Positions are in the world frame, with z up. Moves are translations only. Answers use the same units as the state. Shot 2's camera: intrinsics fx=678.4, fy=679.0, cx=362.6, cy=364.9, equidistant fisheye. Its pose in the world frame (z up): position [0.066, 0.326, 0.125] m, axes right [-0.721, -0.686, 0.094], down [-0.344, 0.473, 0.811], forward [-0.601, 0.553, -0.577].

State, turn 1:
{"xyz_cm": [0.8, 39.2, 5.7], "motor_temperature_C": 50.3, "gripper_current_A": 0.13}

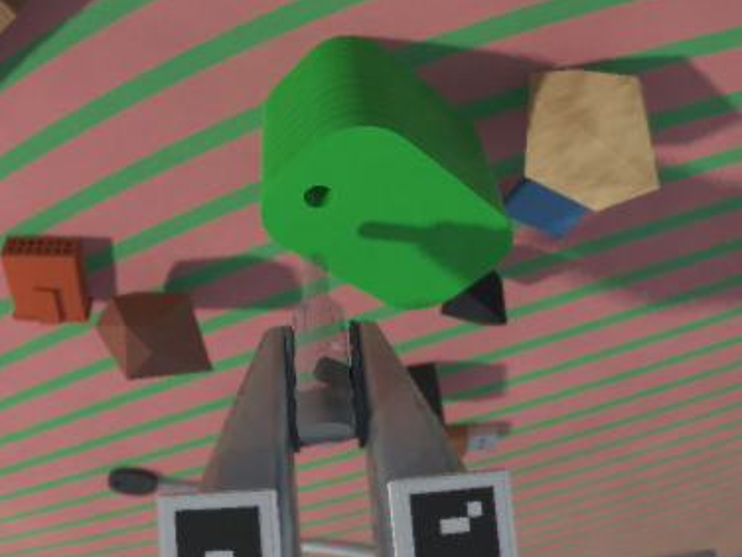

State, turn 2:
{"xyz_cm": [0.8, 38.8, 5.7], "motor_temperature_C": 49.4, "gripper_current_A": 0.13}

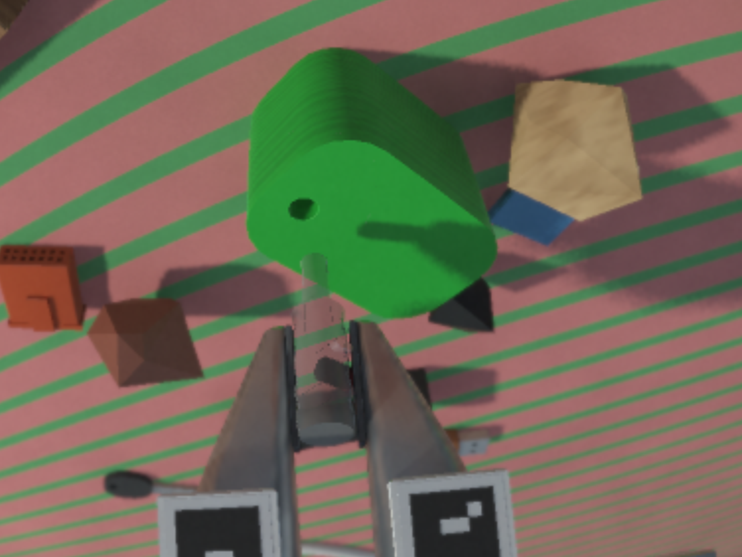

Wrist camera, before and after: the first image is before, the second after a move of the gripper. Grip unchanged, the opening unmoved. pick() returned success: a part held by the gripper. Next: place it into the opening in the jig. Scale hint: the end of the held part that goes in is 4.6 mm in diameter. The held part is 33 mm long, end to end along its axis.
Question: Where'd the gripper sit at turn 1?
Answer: [0.8, 39.2, 5.7]
